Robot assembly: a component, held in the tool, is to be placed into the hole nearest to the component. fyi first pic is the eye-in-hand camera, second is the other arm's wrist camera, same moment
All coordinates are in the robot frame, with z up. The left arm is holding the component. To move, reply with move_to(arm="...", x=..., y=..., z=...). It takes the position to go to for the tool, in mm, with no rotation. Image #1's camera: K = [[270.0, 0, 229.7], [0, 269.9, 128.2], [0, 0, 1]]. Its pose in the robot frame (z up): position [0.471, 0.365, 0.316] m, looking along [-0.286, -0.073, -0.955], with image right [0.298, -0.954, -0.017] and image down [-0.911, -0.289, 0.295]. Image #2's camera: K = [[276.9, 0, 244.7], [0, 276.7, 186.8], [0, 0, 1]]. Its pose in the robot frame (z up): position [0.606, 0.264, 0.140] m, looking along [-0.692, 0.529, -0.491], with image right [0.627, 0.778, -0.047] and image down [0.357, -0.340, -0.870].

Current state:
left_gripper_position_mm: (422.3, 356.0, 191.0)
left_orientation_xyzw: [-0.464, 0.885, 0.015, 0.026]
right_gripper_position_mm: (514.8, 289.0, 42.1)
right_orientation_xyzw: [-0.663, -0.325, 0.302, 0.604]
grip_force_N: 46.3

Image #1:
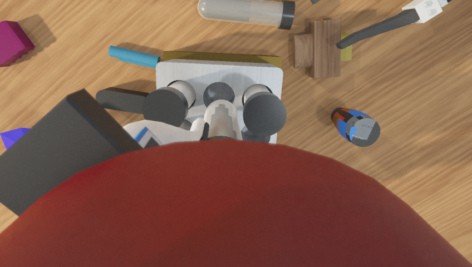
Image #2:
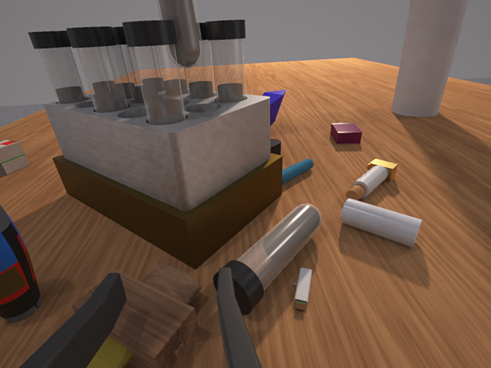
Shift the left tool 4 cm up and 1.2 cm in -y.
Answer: move_to(arm="left", x=422.3, y=344.0, z=231.0)

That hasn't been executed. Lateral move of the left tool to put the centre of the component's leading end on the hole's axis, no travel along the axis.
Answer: move_to(arm="left", x=426.2, y=360.7, z=191.0)
